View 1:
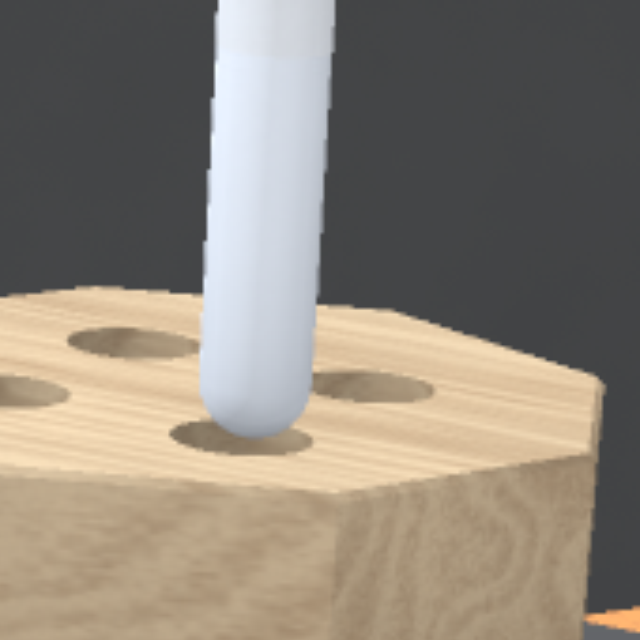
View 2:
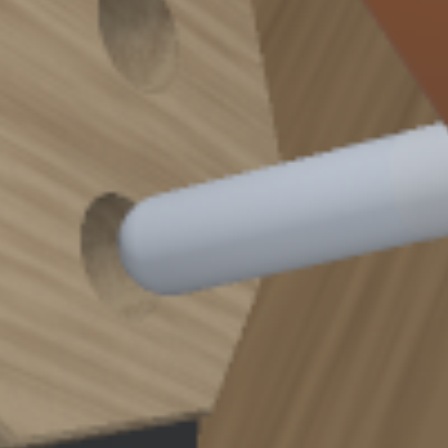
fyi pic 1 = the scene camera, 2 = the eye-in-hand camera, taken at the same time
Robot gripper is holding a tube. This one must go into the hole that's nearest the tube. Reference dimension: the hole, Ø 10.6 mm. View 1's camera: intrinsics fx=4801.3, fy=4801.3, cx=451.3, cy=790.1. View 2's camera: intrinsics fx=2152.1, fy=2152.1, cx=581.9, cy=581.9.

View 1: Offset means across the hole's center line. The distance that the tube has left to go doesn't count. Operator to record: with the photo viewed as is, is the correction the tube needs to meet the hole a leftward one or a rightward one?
Leftward
